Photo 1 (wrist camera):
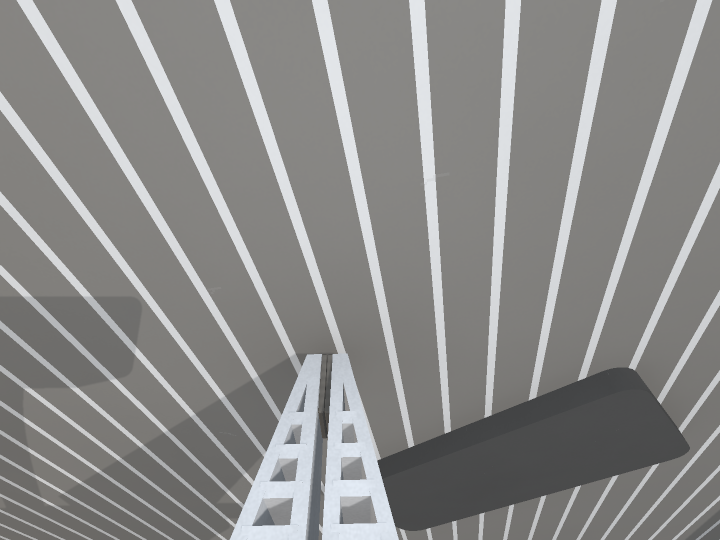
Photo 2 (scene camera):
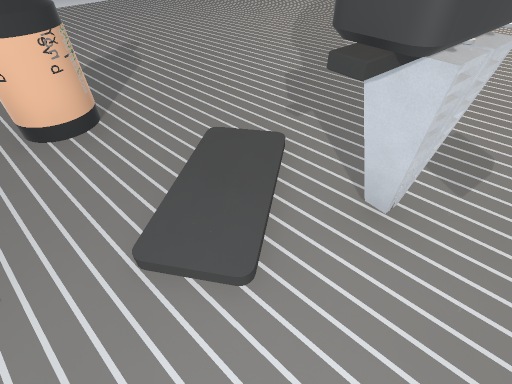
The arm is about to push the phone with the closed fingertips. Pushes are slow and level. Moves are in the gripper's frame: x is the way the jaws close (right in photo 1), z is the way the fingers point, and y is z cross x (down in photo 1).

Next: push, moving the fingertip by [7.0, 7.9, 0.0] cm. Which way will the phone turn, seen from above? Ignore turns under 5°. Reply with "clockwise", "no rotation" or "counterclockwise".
no rotation

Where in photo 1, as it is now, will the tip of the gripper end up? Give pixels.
[499, 470]

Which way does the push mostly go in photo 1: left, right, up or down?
right

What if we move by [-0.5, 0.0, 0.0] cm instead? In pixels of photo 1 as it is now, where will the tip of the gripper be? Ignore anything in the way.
[313, 369]

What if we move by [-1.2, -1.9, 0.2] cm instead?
[281, 323]
